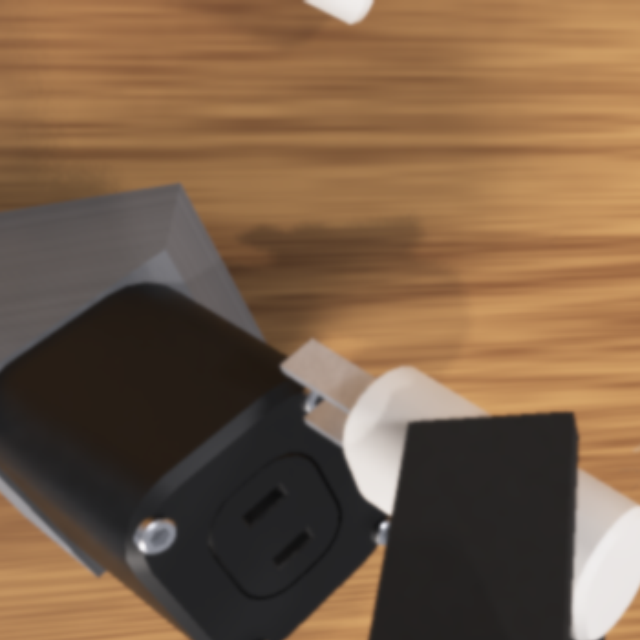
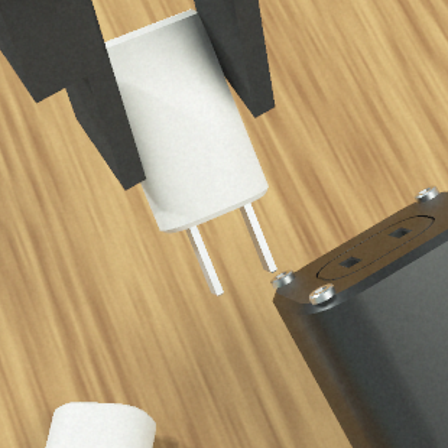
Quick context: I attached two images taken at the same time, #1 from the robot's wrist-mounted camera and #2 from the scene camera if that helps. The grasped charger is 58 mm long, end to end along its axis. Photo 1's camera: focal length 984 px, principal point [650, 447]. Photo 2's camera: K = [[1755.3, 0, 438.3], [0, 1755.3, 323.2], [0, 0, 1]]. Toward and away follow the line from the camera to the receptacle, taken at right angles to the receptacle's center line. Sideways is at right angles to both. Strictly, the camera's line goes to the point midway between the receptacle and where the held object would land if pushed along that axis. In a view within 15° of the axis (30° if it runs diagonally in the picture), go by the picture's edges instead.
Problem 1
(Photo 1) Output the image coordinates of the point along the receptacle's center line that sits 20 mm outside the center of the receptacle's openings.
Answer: [360, 585]
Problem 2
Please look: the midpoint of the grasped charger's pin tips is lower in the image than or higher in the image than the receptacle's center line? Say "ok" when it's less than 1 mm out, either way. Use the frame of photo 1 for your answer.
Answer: higher
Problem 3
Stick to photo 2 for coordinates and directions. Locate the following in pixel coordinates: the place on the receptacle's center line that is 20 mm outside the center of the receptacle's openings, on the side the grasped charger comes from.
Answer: [332, 165]
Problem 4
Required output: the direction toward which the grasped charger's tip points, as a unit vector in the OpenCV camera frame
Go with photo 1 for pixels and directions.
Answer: [-0.82, -0.48, 0.31]
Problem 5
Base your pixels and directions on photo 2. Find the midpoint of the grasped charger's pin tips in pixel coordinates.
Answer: [244, 282]
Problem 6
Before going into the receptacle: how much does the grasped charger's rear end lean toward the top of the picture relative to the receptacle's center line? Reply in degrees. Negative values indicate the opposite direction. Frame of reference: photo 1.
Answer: -1
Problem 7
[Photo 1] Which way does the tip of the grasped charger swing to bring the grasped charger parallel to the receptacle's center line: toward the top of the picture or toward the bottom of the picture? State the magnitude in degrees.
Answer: down, 1 degree
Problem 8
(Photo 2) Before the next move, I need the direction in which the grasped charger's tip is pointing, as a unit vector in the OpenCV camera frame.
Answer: [0.35, 0.91, 0.22]
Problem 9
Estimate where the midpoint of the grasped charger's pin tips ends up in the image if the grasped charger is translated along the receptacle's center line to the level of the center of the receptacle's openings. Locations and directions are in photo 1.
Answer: [287, 369]
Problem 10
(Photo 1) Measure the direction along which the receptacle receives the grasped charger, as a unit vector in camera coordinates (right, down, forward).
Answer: [-0.80, -0.42, 0.42]
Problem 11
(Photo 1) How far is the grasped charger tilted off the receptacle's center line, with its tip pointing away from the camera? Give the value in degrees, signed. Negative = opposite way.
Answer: -7
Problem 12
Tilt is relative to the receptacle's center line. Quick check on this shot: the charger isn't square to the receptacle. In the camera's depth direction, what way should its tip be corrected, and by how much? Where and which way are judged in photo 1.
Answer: Away from the camera, 7°
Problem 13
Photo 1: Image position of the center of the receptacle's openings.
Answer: [279, 528]
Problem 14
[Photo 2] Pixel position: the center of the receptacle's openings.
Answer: [375, 247]
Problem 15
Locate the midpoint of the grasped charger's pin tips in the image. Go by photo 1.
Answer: [307, 381]
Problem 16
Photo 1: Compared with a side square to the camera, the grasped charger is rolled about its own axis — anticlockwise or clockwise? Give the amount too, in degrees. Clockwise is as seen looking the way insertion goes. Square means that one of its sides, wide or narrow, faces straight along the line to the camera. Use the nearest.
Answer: clockwise, 22 degrees
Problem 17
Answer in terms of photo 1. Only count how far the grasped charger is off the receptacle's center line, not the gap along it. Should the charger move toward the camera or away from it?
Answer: away
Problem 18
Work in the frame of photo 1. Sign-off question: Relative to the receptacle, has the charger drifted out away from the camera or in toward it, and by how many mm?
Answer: In toward the camera, 20 mm
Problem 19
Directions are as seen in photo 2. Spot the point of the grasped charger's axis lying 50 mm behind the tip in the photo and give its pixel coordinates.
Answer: [156, 65]
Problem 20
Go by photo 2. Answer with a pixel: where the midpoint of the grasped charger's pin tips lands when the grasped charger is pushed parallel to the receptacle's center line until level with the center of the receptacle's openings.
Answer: [255, 301]
